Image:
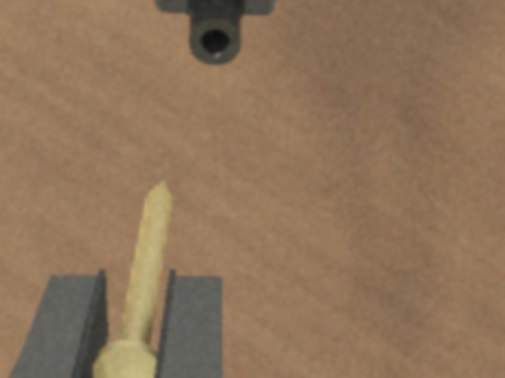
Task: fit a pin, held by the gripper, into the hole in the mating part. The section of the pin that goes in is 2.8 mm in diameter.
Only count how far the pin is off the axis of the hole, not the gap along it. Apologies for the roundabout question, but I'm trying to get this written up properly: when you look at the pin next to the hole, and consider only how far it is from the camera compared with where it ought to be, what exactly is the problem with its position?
It's too far from the camera
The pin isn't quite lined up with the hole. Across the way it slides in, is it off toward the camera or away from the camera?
away
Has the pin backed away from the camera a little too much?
Yes
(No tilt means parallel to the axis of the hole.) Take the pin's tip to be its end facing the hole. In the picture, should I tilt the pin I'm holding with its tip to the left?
Yes
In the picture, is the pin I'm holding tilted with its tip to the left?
No
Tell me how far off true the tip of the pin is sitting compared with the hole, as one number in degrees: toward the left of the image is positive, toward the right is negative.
-2.7°
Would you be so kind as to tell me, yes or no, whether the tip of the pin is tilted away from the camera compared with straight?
Yes
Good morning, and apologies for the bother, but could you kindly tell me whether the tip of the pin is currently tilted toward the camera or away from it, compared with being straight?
Away
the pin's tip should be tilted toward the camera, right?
yes
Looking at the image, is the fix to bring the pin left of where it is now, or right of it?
The fix is to bring it right.
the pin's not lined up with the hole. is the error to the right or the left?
to the left
